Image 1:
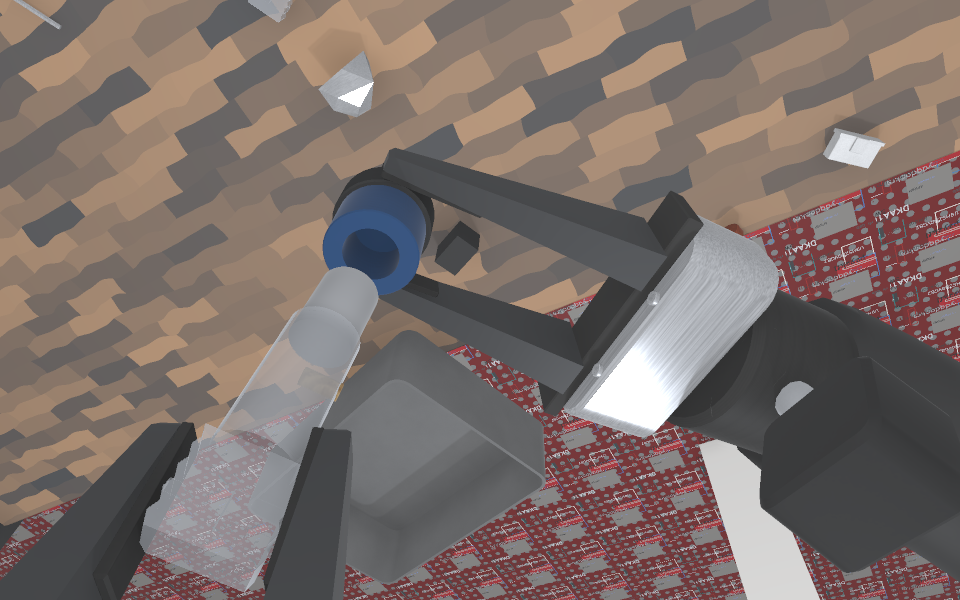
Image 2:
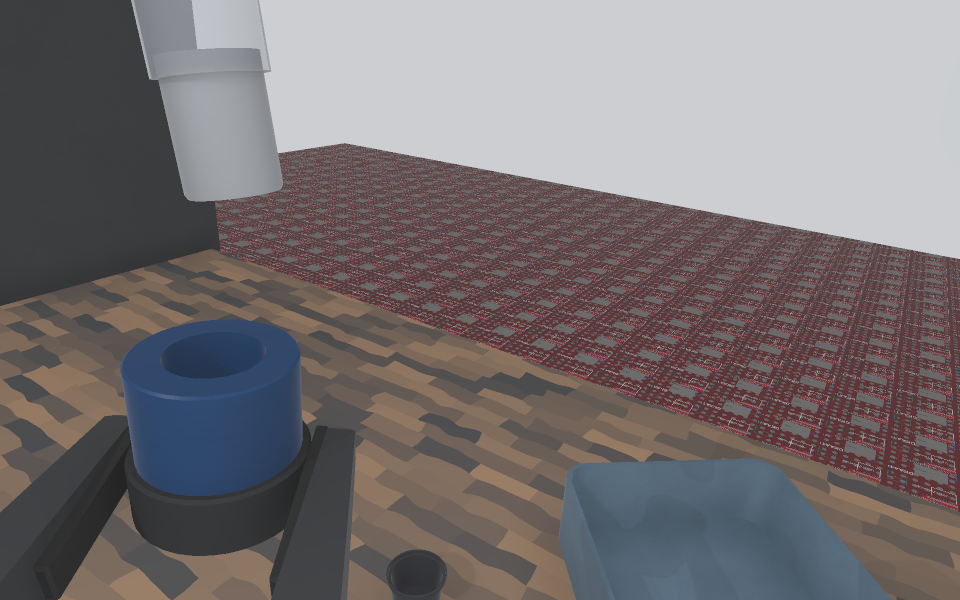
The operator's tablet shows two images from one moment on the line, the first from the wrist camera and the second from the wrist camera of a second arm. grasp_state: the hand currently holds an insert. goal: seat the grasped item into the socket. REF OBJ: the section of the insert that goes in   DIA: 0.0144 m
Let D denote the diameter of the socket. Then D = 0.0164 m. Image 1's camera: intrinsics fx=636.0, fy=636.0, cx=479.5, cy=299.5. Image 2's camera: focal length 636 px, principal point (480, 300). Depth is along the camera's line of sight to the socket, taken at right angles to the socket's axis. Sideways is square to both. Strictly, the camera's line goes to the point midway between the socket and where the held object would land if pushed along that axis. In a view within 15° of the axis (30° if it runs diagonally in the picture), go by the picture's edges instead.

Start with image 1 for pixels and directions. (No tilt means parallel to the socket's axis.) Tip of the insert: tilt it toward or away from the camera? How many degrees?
Away, 9°

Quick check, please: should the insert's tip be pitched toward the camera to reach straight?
No

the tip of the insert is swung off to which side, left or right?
right

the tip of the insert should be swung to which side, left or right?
left

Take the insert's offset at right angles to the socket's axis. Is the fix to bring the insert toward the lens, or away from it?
Away from the lens, 4.7 mm.

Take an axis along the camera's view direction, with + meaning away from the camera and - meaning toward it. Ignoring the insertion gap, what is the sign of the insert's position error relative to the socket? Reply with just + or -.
-
